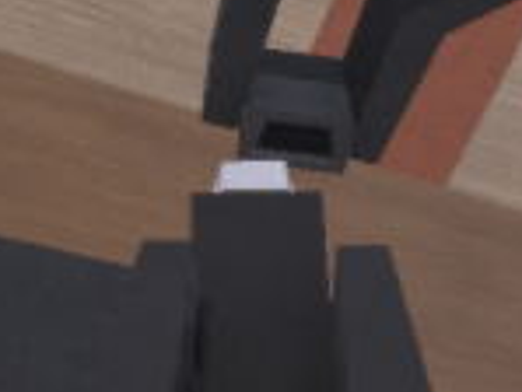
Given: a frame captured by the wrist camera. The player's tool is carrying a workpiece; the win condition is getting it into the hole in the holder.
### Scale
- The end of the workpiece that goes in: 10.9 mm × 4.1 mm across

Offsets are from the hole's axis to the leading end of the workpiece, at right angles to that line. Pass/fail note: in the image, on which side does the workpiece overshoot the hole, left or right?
Left
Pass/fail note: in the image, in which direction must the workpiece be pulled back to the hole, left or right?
Right
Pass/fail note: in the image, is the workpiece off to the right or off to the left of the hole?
Off to the left
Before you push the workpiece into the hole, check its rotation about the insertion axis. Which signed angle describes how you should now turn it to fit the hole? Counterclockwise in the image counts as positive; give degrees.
-8°
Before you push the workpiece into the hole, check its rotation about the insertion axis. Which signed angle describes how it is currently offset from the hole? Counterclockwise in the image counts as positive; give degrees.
+8°
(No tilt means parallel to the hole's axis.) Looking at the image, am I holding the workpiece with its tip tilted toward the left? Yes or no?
Yes
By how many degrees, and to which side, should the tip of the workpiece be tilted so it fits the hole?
2° to the right
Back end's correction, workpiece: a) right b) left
b
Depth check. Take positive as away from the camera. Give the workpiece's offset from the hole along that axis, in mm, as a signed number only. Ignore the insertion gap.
-1.6
